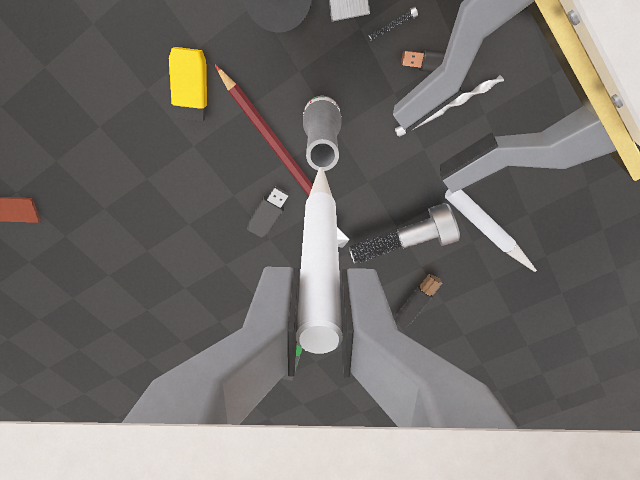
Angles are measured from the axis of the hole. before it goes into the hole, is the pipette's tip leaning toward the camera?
yes

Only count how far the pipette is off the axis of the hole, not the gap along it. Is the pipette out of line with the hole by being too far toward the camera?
No

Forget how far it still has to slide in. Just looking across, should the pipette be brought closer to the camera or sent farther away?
closer

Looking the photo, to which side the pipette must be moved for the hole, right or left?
Right

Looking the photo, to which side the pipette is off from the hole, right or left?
Left

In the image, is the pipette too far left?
Yes
